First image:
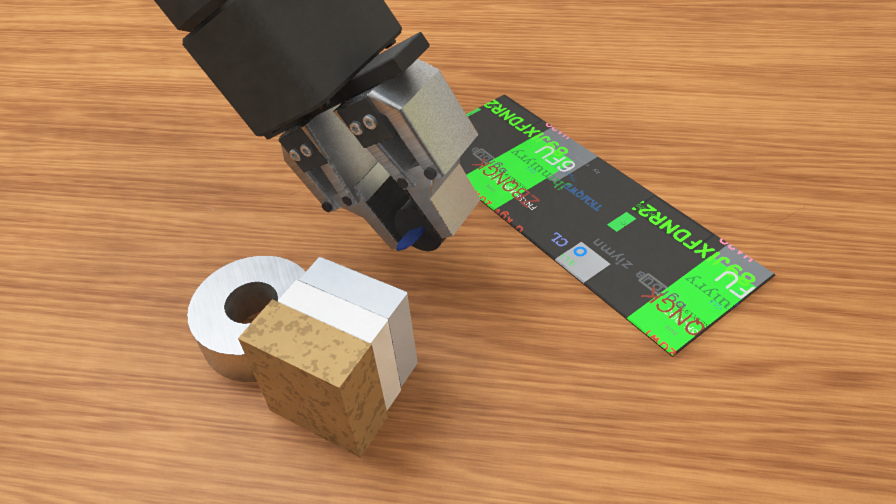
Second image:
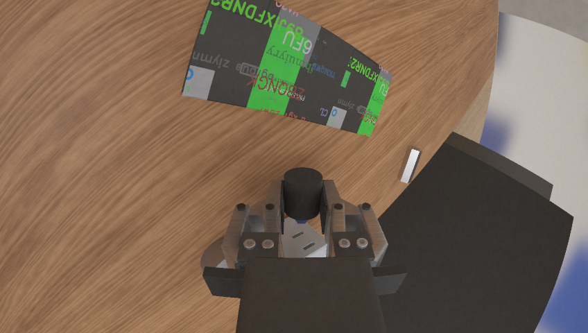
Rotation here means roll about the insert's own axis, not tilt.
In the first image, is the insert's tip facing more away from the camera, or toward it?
toward
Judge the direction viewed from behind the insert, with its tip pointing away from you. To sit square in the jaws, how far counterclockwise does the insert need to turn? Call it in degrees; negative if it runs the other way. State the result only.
+1
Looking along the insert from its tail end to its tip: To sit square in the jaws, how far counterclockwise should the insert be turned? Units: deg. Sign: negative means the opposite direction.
+1
